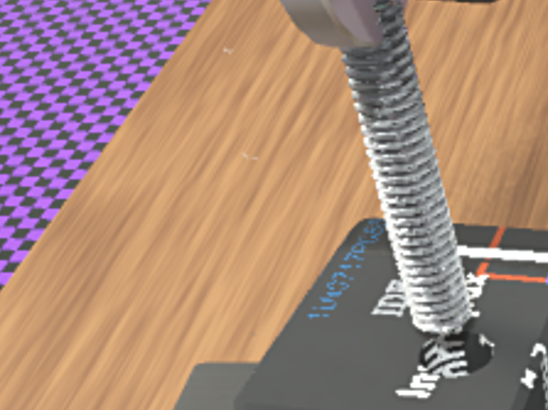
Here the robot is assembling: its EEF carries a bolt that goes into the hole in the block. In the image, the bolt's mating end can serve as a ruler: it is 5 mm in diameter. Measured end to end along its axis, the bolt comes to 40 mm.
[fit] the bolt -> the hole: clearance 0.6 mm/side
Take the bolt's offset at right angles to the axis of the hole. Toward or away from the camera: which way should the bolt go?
Toward the camera
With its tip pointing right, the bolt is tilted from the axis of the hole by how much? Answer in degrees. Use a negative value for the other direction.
3
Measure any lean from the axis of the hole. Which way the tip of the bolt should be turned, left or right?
It should be turned to the left.
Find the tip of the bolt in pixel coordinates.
[443, 317]
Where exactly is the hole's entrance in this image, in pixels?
[456, 353]
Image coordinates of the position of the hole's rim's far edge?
[452, 332]
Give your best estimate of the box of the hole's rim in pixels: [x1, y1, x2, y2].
[418, 331, 493, 376]
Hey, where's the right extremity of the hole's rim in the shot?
[493, 347]
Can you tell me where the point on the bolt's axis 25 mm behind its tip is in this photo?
[366, 11]
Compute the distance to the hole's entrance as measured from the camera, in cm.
9.5 cm
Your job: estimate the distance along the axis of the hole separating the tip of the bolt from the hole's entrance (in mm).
1.4 mm
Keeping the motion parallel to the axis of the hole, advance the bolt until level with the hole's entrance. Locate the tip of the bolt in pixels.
[445, 330]
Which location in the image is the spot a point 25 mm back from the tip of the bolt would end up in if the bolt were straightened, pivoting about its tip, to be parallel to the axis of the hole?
[385, 12]
